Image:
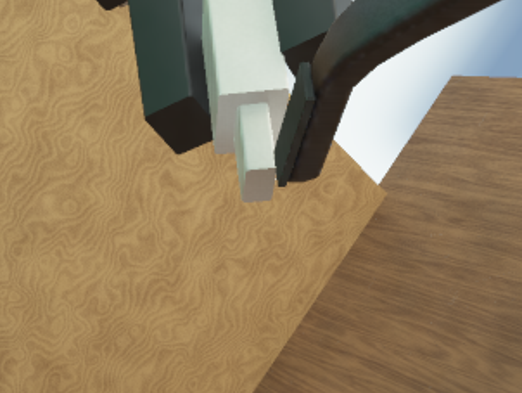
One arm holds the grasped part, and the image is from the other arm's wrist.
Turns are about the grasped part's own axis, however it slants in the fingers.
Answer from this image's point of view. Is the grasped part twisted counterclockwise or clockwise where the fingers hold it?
Clockwise
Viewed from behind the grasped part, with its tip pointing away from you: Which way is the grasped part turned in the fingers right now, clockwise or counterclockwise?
Counterclockwise
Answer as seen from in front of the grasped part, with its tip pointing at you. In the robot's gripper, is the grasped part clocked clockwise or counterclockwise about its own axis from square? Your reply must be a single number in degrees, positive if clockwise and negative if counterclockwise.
28
